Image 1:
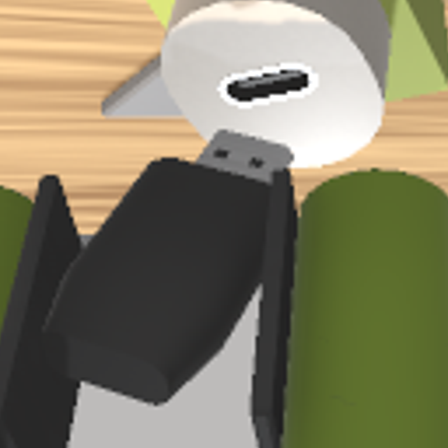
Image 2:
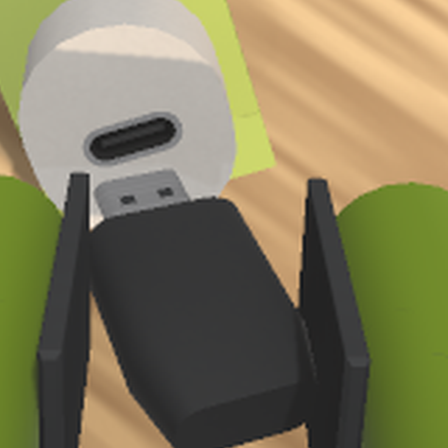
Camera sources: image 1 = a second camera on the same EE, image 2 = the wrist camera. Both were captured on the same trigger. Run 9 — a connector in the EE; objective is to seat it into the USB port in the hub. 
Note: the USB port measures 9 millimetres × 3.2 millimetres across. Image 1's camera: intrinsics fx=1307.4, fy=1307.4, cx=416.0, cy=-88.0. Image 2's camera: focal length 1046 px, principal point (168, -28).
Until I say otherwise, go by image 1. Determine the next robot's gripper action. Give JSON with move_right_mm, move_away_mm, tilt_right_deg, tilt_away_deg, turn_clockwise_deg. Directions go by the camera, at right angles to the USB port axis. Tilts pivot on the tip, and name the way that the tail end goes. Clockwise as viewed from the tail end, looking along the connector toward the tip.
{"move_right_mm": 0.1, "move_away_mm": 0.1, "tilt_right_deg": 18, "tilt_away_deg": 3, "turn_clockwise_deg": -18}
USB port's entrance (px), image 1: (268, 85)
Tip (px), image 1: (255, 145)
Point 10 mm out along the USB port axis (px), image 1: (252, 163)
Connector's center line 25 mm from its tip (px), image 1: (118, 346)
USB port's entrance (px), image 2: (132, 139)
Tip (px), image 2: (135, 183)
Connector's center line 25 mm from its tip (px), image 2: (237, 395)
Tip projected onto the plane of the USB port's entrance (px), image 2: (133, 140)
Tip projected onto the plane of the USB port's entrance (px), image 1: (267, 84)
